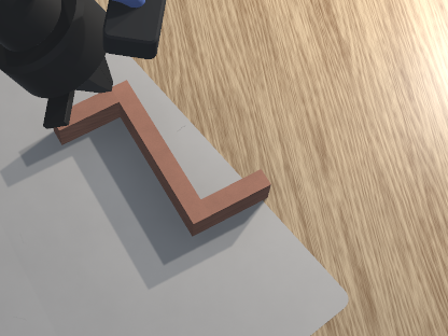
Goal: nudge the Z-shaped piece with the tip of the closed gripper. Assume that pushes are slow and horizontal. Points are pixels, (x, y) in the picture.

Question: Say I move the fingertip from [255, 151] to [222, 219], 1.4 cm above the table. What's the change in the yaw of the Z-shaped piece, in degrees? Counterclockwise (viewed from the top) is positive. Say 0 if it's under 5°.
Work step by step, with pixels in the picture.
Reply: In the picture, it goes mostly down.
The center of mass is at [158, 156].
The push's line passes right of the center of mass.
Pushing down, right of the center of mass, turns it clockwise.
Answer: -21
